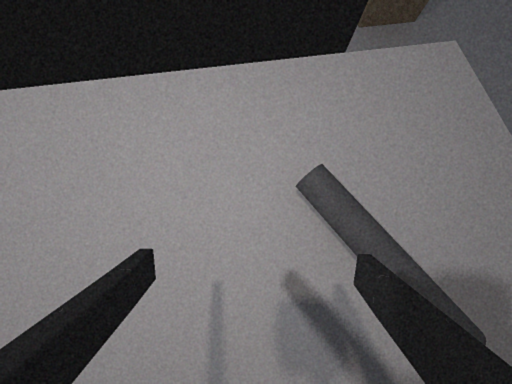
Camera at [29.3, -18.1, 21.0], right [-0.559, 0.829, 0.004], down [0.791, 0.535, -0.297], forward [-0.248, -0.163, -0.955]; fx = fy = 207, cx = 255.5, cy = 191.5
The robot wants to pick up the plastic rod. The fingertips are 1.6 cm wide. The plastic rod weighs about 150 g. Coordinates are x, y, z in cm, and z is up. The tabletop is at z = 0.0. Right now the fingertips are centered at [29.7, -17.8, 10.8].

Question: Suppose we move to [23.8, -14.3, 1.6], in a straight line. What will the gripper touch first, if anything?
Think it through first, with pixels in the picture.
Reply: Path of the gripper's tip: [254, 267] to [322, 228]
Height above the table: 10.8 cm to 1.6 cm
After 9.0 cm, a finger hits the plastic rod at [376, 244].
Answer: The plastic rod

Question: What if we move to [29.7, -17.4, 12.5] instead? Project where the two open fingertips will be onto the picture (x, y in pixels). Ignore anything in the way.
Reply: [142, 272] and [385, 279]

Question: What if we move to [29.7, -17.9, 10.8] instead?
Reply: [153, 263] and [353, 268]

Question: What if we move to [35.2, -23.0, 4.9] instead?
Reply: [85, 286] and [216, 289]

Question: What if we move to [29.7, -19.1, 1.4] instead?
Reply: [191, 252] and [294, 254]

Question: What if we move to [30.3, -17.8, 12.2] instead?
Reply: [126, 280] and [365, 287]

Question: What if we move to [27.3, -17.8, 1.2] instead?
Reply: [219, 238] and [319, 240]

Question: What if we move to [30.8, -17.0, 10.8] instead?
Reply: [150, 298] and [360, 304]

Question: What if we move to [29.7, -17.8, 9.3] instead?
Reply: [167, 263] and [342, 268]
